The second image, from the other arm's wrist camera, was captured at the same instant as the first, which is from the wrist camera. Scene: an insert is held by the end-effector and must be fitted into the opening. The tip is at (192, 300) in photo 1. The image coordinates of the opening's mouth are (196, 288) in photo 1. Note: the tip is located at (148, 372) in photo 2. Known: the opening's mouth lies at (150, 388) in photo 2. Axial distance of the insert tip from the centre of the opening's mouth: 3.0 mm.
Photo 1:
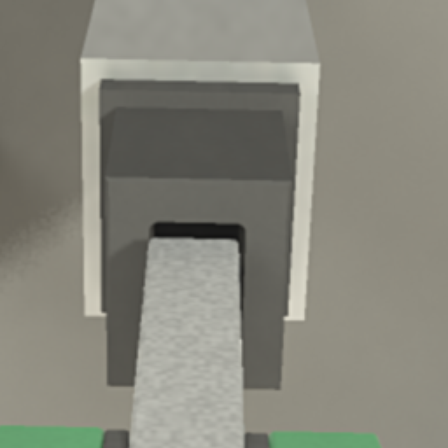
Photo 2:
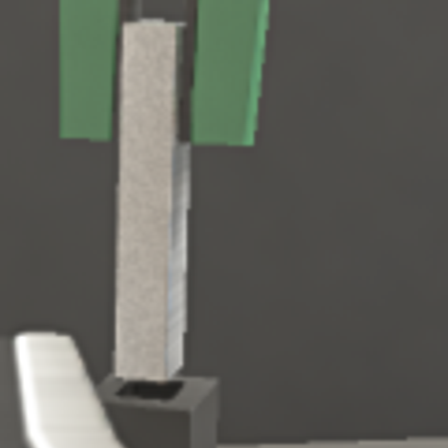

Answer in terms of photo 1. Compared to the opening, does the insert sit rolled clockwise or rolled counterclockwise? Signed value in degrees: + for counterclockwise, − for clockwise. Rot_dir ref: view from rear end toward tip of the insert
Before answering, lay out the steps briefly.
Across its tip, its midline runs from (148, 299) to (236, 301)
Matched to the opening, that would run from (148, 299) to (236, 301)
So it's rolled about 0°
So: 0
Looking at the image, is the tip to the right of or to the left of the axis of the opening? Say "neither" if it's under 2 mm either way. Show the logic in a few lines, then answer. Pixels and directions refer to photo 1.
Tip at (192, 300), opening at (196, 288)
Gap along the axis ≈ 3.0 mm
Pushed straight in, it lands at (192, 289)
Its miss has a component of 3.6 px left
Scale that way ≈ 9.38 px/mm
Offset = 3.6 / 9.38 = 0.4 mm
So: neither
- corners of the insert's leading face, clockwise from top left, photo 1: (149, 237), (238, 239), (233, 361), (148, 359)
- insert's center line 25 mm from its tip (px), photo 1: (188, 410)
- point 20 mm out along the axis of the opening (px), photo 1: (195, 371)
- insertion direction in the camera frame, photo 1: [0.01, -0.51, 0.86]
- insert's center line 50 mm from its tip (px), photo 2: (156, 82)
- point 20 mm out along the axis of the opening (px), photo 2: (154, 275)
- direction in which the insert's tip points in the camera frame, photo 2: [0.00, 0.98, 0.21]
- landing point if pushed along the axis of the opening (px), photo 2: (148, 388)
